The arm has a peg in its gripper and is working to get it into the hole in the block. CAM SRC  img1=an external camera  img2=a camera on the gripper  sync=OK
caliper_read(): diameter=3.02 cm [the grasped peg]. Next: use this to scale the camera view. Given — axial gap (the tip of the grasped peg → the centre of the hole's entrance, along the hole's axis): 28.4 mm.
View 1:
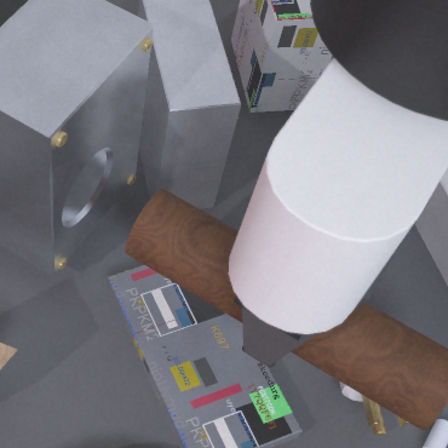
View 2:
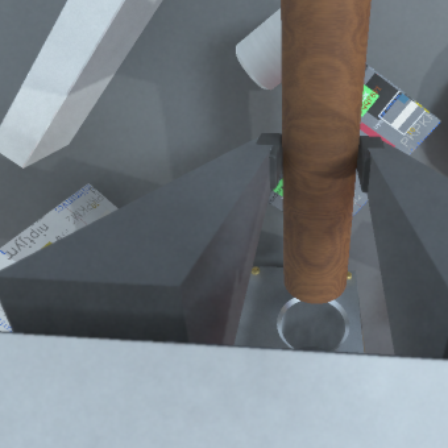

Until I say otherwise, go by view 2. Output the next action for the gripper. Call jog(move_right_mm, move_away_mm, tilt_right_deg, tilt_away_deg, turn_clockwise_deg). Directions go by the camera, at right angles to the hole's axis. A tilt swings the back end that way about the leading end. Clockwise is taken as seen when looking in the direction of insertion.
jog(-0.2, 0.0, 0, 0, 0)
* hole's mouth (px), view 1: (88, 188)
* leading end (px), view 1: (145, 221)
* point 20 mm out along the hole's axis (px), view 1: (128, 211)
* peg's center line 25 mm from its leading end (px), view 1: (199, 252)
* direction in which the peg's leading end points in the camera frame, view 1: [-0.82, -0.50, 0.28]
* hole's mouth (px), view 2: (313, 321)
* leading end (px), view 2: (315, 278)
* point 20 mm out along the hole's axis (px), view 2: (314, 292)
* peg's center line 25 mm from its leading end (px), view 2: (316, 236)
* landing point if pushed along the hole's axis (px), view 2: (313, 321)
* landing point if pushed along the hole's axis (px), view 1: (87, 188)
